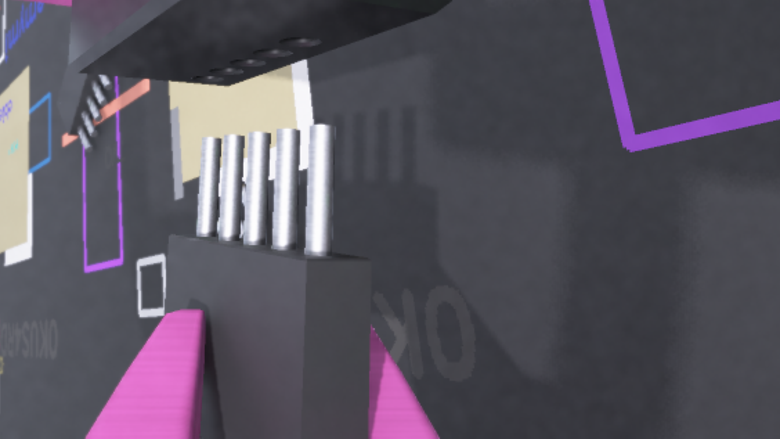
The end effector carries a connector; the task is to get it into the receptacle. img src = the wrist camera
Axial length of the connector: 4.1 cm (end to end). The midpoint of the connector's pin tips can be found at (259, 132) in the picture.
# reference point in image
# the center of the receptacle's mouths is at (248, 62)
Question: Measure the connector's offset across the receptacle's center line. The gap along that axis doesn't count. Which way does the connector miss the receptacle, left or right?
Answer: right

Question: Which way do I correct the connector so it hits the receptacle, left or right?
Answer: left

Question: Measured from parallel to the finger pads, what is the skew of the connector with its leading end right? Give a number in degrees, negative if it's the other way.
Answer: 2

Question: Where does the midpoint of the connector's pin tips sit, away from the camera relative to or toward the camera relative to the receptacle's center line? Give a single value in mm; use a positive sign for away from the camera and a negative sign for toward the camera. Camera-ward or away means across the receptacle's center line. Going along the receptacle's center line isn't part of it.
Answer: -3.4

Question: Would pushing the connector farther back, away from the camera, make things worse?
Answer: No

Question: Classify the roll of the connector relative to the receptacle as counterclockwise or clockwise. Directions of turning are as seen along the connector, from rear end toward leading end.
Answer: Clockwise

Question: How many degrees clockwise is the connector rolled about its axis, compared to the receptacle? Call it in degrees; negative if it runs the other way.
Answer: 3

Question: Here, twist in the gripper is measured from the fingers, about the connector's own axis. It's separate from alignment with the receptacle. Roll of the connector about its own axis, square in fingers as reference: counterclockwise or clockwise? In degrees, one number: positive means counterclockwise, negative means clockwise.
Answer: -30

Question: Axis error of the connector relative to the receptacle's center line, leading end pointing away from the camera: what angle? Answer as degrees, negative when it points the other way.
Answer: -1
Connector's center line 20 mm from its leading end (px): (253, 278)
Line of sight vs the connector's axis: 85°
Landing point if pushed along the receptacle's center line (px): (260, 58)
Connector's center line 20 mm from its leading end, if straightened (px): (257, 279)
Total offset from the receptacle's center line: 3.9 mm
